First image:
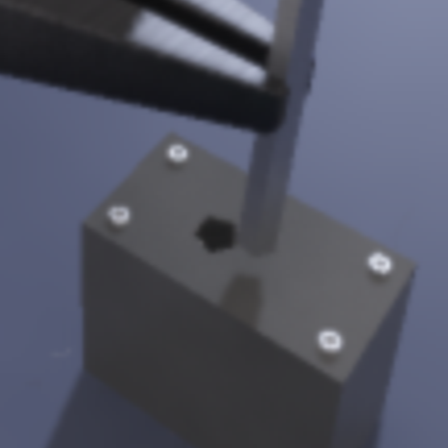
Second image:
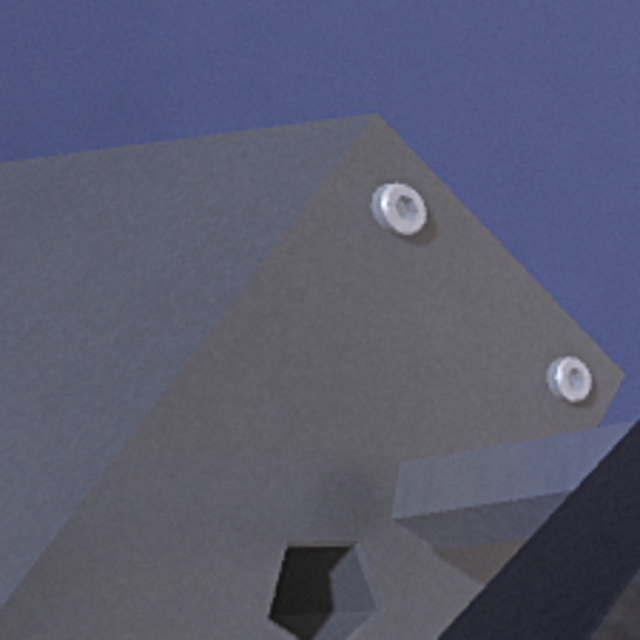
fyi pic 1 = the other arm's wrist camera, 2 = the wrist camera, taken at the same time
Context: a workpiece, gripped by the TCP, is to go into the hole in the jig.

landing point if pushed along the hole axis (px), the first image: (254, 258)
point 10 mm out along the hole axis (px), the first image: (220, 198)
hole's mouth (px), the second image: (327, 595)
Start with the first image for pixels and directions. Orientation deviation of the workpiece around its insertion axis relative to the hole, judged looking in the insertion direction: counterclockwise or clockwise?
counterclockwise
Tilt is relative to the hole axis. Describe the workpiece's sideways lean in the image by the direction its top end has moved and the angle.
Right, 3.0°
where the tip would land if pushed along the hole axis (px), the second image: (390, 504)
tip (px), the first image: (256, 243)
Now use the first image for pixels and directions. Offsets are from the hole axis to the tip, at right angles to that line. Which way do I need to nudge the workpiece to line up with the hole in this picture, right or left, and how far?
Left, 7.9 mm
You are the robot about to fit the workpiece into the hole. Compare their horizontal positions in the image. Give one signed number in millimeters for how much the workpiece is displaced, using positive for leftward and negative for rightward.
-7.9 mm
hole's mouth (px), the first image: (216, 233)
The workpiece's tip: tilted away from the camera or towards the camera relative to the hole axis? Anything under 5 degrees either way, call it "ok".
towards
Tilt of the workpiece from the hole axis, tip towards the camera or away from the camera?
towards
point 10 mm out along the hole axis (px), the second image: (435, 590)
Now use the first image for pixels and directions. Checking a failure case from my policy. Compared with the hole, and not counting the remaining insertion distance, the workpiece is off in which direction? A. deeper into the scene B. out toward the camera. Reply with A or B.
B
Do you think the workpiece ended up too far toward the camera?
Yes
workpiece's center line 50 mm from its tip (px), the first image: (296, 28)
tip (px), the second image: (434, 501)
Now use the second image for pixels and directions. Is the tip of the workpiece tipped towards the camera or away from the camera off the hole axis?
away
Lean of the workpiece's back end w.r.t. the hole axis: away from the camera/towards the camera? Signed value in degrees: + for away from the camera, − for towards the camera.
-5.5
